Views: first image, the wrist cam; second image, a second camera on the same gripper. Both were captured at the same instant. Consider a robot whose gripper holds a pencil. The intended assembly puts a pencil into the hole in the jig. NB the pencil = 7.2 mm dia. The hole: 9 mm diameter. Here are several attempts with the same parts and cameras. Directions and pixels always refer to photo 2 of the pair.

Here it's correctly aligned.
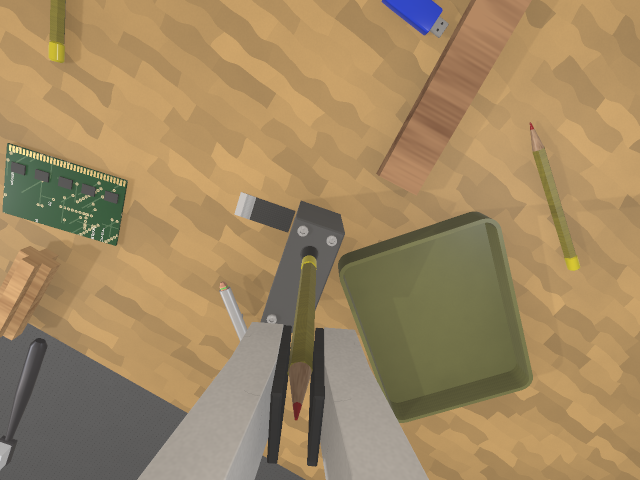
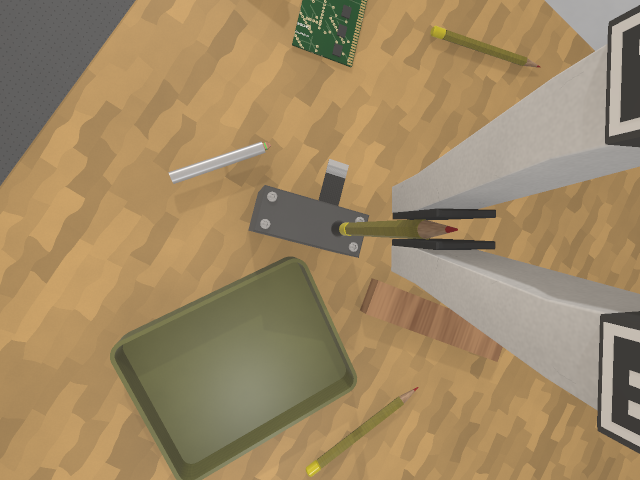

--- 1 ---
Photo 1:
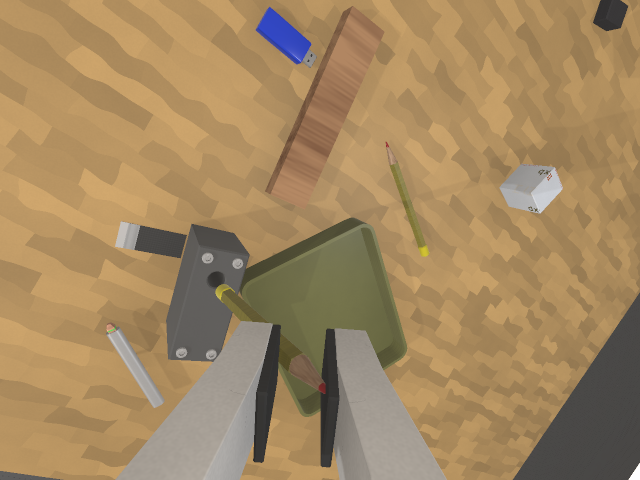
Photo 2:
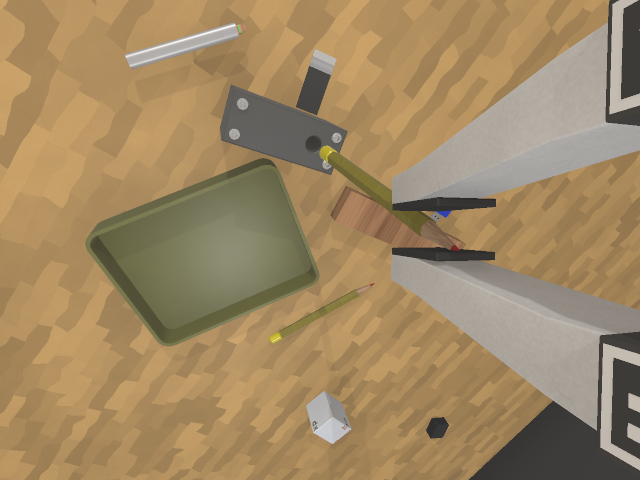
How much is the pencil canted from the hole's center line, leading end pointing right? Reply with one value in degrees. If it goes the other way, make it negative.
-8.6

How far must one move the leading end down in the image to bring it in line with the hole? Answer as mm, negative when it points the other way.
-0.5

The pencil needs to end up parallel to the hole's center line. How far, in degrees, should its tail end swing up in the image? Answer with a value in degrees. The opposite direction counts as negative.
6.0
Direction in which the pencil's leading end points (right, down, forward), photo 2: [-0.40, -0.49, 0.77]
